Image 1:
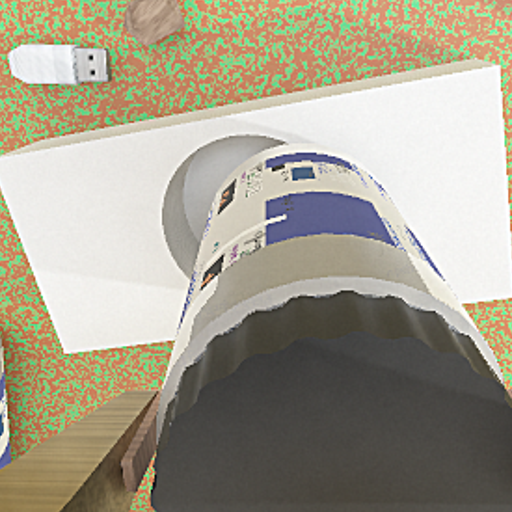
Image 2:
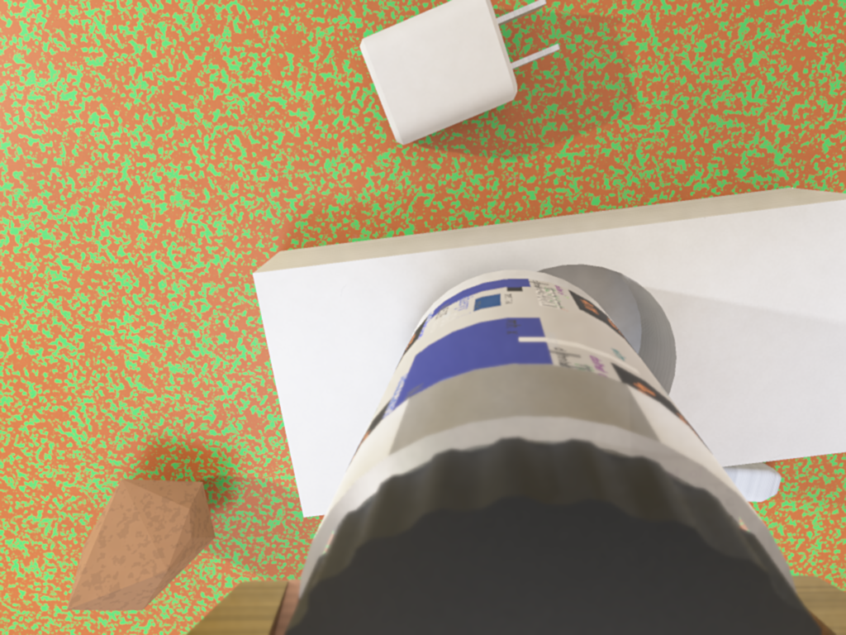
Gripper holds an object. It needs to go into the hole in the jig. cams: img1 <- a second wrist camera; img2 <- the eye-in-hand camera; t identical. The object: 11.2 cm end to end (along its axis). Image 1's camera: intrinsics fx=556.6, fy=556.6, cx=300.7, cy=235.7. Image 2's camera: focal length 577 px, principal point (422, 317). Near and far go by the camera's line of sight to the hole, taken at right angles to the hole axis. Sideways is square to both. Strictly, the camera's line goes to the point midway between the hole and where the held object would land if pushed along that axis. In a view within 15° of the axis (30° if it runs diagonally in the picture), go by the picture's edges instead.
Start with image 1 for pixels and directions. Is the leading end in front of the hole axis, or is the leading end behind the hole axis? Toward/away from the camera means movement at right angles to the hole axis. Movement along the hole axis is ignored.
in front
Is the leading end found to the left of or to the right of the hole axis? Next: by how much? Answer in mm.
right, 16.6 mm
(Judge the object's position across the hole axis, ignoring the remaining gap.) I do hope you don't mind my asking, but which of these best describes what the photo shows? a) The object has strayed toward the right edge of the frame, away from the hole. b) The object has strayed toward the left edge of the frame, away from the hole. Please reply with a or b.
a
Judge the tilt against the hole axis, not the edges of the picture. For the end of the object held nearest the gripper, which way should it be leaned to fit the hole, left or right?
left
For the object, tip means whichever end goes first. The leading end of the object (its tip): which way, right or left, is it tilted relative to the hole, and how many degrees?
Left, 8°
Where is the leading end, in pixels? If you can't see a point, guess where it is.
(300, 232)
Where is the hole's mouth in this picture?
(252, 226)
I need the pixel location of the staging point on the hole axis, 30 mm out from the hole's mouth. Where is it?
(235, 260)
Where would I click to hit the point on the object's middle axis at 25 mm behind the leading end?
(305, 263)
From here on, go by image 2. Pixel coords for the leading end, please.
(513, 375)
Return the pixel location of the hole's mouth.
(568, 370)
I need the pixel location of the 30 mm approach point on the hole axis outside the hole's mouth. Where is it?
(600, 415)
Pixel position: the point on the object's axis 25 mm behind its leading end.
(516, 410)
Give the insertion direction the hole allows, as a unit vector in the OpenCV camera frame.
[-0.03, -0.28, 0.96]
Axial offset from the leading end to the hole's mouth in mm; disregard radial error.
5.6 mm
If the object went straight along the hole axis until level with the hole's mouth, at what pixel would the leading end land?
(510, 368)
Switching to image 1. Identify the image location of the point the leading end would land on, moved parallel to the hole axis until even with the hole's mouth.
(302, 227)
